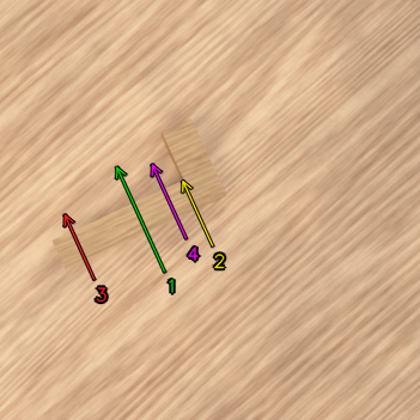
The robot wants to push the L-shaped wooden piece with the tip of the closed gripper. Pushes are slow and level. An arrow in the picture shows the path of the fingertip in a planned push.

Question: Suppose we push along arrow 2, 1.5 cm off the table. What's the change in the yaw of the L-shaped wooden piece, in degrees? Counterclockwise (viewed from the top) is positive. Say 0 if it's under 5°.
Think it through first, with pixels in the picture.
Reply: The push goes from (212, 246) to (183, 181).
In the picture, it goes mostly up.
The center of mass is at (150, 202).
The push's line passes right of the center of mass.
Pushing up, right of the center of mass, turns it counterclockwise.
Answer: 21
